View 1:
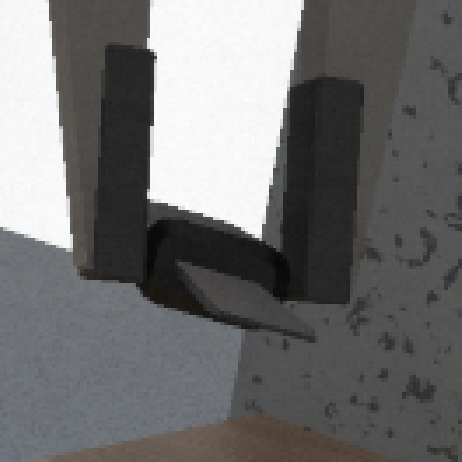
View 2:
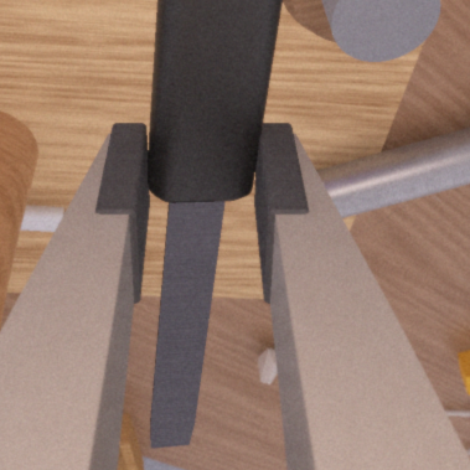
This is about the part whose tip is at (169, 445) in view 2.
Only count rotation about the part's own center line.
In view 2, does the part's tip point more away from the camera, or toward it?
Away
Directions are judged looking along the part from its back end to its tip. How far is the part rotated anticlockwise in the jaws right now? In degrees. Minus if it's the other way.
9.8
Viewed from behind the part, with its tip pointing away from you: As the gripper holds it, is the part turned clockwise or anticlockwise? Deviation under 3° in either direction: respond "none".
Anticlockwise
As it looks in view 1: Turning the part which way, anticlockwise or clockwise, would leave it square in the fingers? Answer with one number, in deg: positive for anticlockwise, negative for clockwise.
9.8
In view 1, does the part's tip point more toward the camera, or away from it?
Toward
